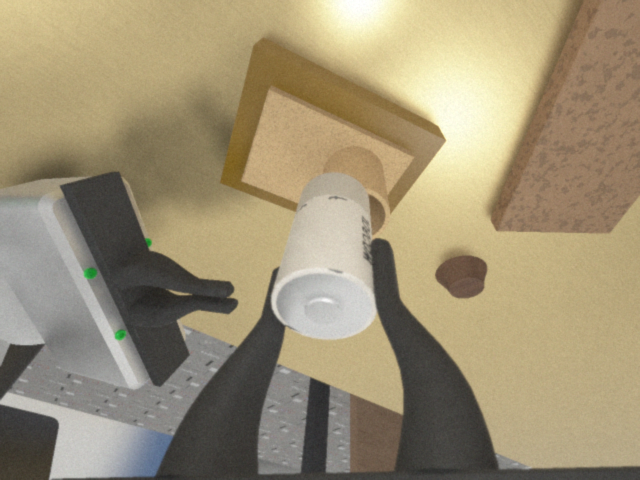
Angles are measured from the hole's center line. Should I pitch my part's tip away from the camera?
No.
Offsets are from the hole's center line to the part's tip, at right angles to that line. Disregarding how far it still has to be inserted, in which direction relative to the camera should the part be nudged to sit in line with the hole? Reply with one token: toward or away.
away
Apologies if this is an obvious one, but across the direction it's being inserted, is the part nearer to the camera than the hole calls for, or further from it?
nearer
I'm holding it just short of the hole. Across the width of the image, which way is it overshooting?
To the left.
